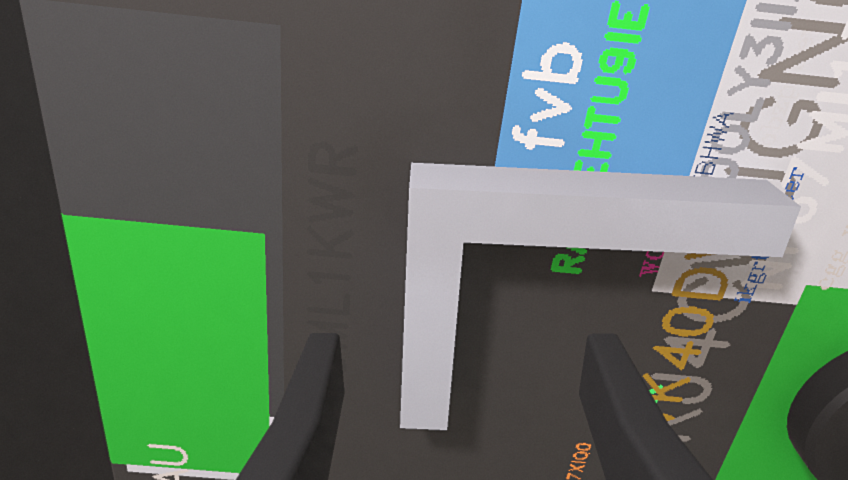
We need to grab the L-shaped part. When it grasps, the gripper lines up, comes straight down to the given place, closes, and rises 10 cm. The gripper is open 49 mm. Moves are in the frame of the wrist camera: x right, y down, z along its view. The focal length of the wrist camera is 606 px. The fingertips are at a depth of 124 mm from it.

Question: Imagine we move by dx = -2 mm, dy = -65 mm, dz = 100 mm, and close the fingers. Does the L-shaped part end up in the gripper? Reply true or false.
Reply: false

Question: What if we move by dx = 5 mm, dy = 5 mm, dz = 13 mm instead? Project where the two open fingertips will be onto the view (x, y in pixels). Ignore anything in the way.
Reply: (370, 374) and (587, 375)

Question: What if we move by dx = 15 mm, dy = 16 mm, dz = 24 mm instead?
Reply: (416, 408) and (618, 409)
